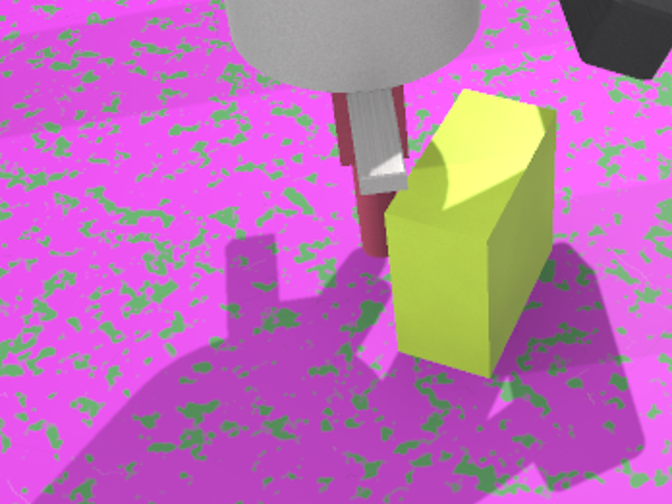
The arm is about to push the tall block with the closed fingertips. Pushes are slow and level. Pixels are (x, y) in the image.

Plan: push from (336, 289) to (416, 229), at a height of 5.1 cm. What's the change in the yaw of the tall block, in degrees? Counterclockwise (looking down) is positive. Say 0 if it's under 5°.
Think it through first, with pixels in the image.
In the image, it goes mostly right.
The center of mass is at (476, 232). Projected to the push's height, it's at (475, 182).
The push's line passes through the center of mass.
Pushing right, through the center of mass, slides it with almost no turn.
Answer: 0
